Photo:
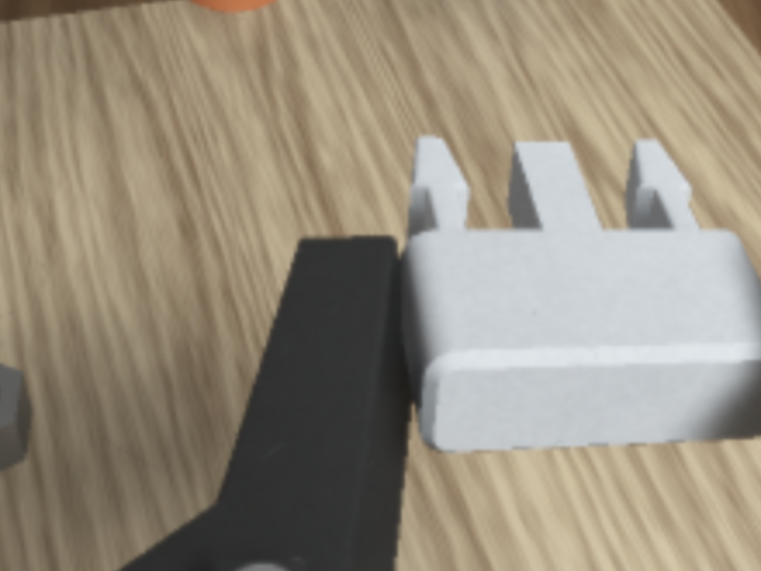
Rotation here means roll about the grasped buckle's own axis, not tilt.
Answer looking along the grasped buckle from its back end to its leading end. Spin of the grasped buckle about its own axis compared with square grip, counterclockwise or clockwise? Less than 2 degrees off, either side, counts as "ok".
clockwise
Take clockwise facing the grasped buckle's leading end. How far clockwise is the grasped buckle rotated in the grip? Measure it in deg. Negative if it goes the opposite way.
-9.1
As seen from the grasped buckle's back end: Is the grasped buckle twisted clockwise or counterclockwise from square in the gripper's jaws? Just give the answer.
clockwise
